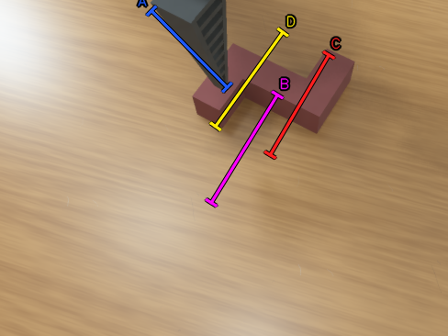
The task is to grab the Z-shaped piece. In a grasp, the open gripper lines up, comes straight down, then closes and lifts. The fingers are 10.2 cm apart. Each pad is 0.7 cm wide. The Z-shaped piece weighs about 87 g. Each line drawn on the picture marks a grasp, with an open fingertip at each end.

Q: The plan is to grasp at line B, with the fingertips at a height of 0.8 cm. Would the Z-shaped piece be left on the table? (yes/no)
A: yes
